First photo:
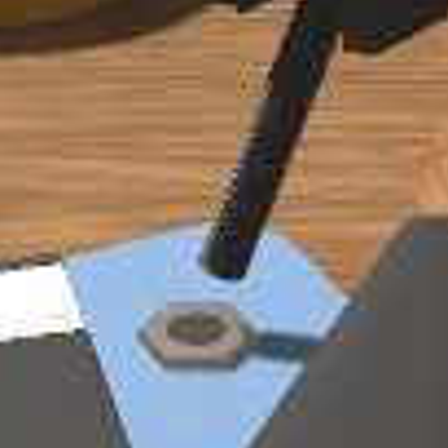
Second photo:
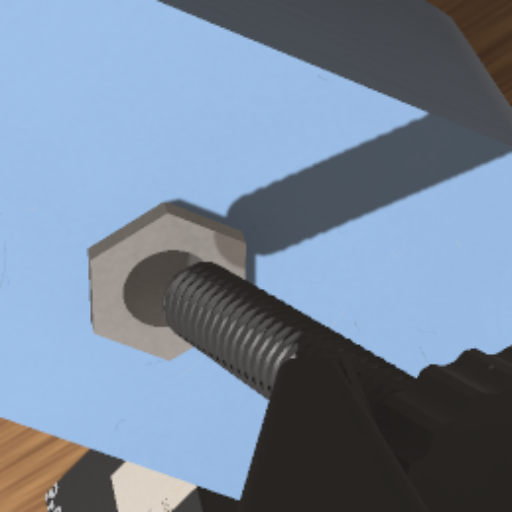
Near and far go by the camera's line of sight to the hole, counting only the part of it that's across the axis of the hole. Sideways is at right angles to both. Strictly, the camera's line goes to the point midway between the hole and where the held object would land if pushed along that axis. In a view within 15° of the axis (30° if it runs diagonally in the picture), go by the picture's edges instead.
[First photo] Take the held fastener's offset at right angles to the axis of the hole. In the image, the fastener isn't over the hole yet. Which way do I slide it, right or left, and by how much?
Left, 4 mm
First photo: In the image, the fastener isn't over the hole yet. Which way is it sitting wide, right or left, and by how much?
Right, 4 mm
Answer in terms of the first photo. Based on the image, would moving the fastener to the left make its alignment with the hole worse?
No
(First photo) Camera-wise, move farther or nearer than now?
Nearer
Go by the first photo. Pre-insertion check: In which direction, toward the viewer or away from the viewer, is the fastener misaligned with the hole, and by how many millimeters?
Away from the viewer, 2 mm
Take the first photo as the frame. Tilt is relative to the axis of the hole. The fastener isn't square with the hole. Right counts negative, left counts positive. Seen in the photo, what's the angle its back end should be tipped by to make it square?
20°
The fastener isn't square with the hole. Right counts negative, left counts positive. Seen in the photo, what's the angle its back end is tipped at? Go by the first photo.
-20°
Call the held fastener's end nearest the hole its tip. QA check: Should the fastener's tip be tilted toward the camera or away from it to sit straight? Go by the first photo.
The tip should be tilted 5° away from the camera.
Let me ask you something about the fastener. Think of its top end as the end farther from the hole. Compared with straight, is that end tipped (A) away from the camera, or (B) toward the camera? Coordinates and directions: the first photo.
A
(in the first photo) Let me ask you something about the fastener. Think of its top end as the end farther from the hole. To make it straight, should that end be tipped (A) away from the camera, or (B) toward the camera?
B
